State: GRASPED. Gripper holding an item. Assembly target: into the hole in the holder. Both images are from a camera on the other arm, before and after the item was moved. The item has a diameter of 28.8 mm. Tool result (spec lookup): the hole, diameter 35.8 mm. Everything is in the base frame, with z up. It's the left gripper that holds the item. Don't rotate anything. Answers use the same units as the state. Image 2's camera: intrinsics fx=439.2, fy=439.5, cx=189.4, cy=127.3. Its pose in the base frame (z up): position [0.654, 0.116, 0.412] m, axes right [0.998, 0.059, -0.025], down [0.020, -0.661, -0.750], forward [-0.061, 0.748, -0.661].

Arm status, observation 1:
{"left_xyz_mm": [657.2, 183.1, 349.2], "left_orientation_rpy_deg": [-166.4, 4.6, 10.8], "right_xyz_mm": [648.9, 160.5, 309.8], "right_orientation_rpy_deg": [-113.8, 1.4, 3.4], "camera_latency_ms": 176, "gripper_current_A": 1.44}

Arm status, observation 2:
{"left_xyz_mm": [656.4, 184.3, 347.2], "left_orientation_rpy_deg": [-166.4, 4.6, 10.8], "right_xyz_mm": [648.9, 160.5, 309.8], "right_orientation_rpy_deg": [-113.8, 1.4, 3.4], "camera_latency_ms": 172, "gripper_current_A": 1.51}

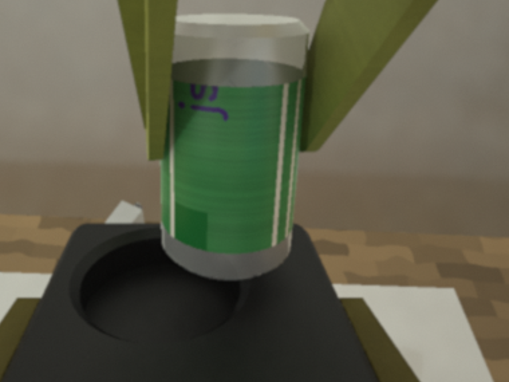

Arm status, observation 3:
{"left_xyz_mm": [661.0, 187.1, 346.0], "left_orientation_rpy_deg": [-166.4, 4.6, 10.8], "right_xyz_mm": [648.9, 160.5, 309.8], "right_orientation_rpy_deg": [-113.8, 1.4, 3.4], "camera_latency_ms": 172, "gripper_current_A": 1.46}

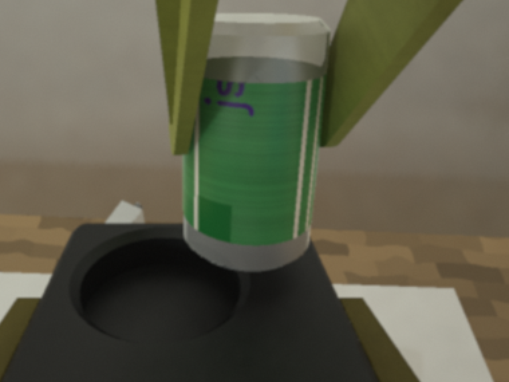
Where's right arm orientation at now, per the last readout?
[-113.8, 1.4, 3.4]

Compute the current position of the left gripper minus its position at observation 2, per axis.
[4.6, 2.8, -1.2]
